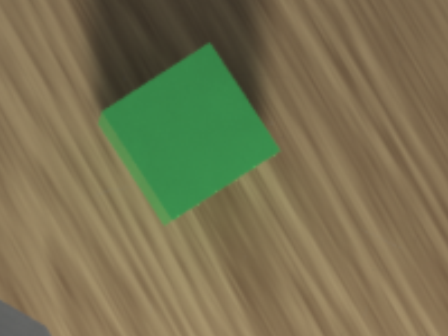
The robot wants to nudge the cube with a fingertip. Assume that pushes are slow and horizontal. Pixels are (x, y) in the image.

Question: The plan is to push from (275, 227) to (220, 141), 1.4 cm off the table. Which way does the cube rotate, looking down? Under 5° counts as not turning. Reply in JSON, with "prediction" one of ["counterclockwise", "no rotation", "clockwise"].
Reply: {"prediction": "counterclockwise"}
